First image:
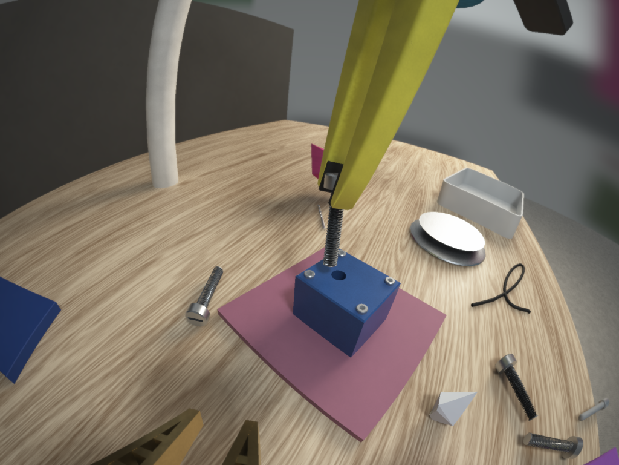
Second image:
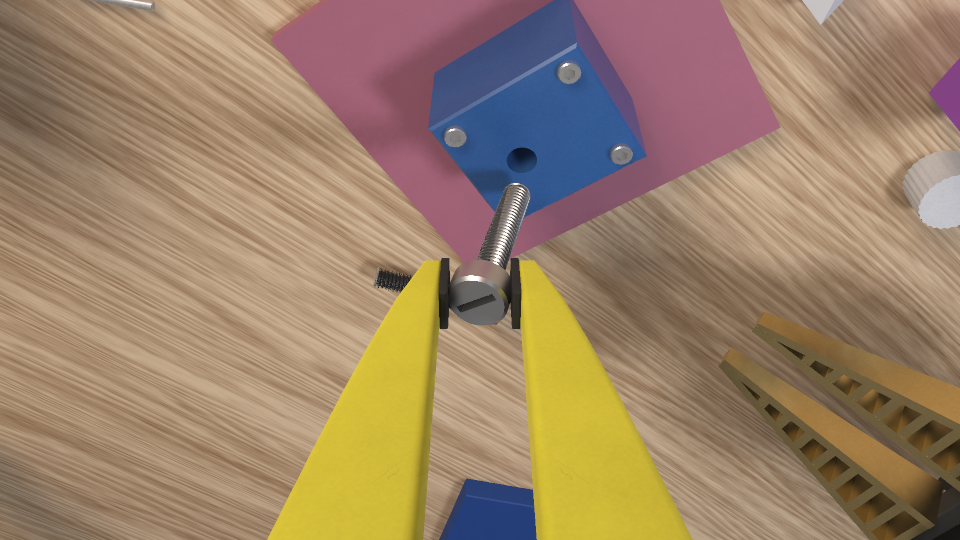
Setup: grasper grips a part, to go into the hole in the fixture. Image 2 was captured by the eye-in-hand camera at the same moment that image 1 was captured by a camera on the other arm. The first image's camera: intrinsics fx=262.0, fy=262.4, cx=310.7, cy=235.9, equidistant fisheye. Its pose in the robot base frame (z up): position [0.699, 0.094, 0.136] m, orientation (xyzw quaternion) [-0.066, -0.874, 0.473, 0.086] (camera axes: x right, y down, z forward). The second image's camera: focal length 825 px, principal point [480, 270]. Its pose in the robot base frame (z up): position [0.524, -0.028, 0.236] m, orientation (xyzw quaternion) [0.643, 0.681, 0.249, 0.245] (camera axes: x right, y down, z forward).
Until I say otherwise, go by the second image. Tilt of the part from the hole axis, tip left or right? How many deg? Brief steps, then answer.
Tip at [517, 194]
30 mm back along its center line: [494, 256]
If it were straight, that would be at [520, 263]
The difference has a component of 25.7 px left
At about 3.95 px/mm, that's 25.7 / 3.95 = 6.5 mm
Its back end leans asin(6.5 / 30) = 13° that way, so its tip points right
Answer: right, 13 degrees

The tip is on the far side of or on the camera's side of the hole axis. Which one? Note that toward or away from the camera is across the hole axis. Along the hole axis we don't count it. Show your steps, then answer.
The second image: tip at [517, 194], hole at [521, 160]
The first image: tip at [329, 264], hole at [338, 275]
Let g be the gap along the axis, d the offset away from the second image's camera, and s the offset to the right in the second image
s ≈ -1.6 mm
In the second image it looks 9.3 mm out along the axis: 0.55 g + 0.84 d + 0.01 s = 9.3
In the first image it looks 5.0 mm out along the axis: 0.77 g - 0.32 d - 0.55 s = 5.0
Solving: g = 7.8 mm, d = 6.0 mm
Answer: far side

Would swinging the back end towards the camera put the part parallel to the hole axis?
no

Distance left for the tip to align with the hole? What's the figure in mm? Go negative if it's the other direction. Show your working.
Tip at [517, 194], hole at [521, 160]
Gap along the axis ≈ 7.9 mm
Pushed straight in, it lands at [517, 178]
Its miss has a component of 5.6 px left
Scale that way ≈ 3.5 px/mm
Offset = 5.6 / 3.5 = 1.6 mm
Answer: -1.6
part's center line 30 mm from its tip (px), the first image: [336, 211]
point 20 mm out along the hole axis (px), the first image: [344, 246]
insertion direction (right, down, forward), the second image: [0.01, -0.65, 0.76]
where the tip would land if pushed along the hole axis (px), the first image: [328, 275]
